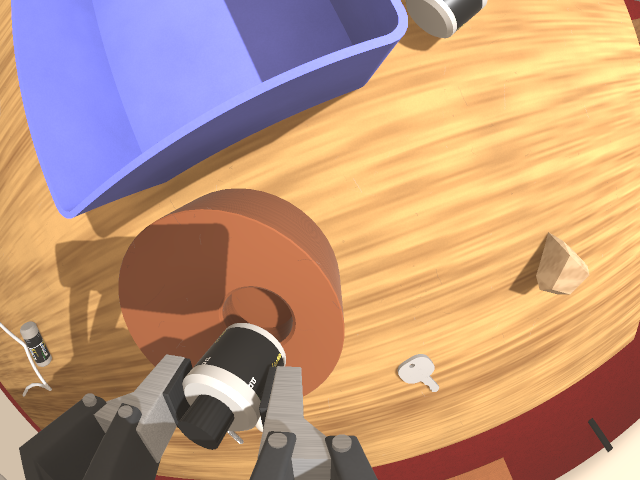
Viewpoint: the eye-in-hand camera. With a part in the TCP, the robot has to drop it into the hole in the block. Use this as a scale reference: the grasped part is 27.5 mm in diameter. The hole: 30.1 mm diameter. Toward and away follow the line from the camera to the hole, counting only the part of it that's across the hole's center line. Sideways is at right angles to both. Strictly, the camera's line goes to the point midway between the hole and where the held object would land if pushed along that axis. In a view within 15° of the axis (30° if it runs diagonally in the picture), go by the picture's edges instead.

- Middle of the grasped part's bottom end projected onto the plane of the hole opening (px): (259, 334)
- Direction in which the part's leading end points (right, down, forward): [0.23, -0.32, 0.92]
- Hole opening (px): (256, 320)
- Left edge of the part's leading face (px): (229, 334)
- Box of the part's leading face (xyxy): [229, 324, 282, 369]
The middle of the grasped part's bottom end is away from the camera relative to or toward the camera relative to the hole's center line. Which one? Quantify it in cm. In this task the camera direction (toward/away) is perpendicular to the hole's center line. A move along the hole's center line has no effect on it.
Away, 0.64 cm
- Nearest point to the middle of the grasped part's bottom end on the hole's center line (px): (251, 334)
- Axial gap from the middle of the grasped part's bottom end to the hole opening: 0.93 cm
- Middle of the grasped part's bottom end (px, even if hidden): (255, 348)
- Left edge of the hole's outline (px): (222, 308)
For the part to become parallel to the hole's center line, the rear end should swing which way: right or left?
Right
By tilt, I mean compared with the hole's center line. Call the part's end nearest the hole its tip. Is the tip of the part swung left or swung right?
It's swung right.
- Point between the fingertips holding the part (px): (232, 380)
